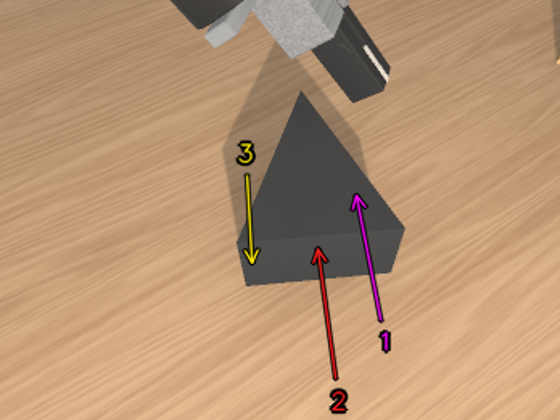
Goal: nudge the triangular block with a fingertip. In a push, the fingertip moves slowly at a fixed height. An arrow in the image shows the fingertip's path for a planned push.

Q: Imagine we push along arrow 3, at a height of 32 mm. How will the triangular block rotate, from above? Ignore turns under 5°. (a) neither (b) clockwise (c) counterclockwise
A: c

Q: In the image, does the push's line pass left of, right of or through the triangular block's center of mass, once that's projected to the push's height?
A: Left of it
